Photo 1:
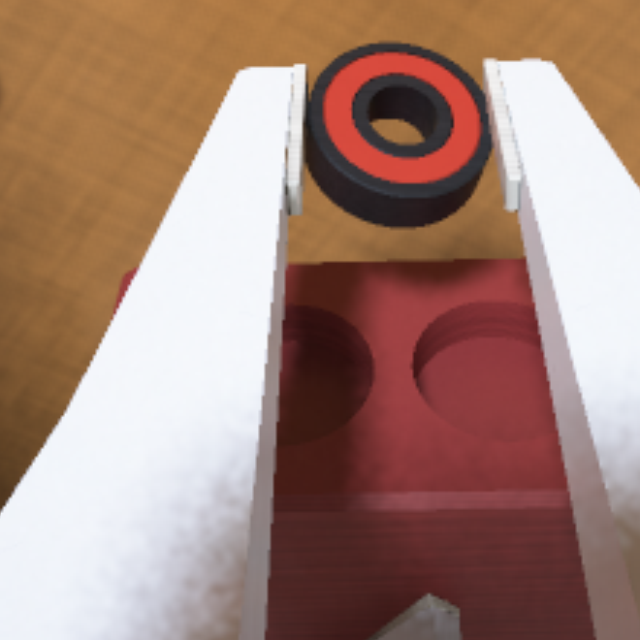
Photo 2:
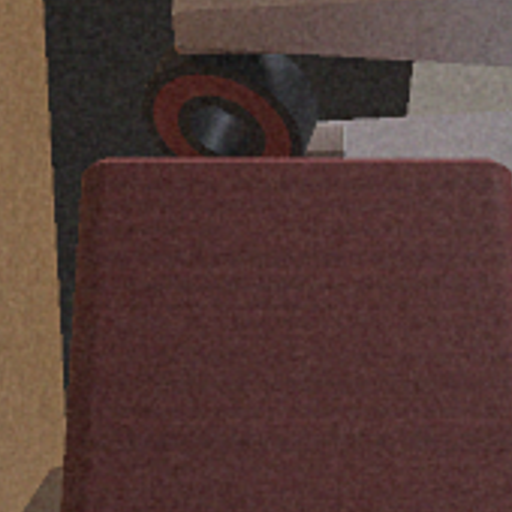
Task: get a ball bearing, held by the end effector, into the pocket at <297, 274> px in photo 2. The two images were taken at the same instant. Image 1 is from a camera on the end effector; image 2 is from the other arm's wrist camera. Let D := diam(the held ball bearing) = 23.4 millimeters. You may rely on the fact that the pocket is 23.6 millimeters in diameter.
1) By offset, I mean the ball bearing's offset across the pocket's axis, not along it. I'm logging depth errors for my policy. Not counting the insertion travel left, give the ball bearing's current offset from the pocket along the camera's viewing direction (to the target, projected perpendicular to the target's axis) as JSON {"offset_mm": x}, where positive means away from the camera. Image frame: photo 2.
{"offset_mm": 15.0}

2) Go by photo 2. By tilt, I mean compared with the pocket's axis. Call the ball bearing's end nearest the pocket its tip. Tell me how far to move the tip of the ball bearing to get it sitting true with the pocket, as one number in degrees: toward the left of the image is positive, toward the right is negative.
-18°

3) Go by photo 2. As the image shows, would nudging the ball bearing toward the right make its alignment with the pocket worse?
No

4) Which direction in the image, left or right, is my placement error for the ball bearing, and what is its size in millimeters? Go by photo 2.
Left, 9.6 mm

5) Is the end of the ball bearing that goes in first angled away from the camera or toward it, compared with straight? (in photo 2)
toward
